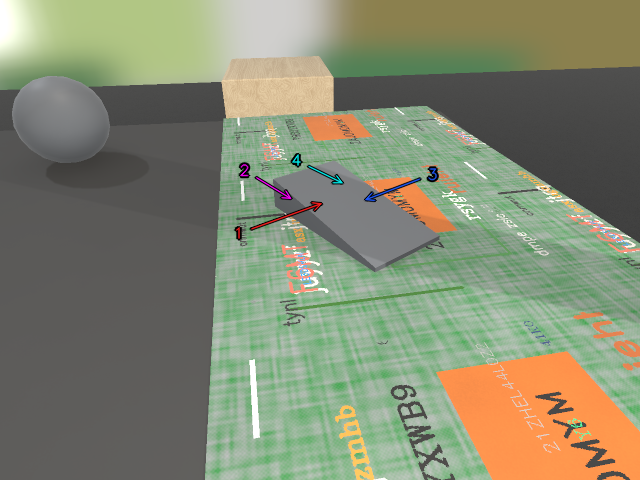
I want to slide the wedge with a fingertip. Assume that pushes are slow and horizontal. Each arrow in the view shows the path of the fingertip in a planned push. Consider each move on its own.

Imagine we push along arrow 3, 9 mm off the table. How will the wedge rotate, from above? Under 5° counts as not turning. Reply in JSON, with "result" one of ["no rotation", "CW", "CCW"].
{"result": "CW"}

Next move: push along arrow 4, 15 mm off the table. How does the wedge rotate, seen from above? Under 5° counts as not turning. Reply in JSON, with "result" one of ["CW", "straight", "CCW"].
{"result": "CW"}

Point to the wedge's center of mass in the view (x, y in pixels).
(338, 205)
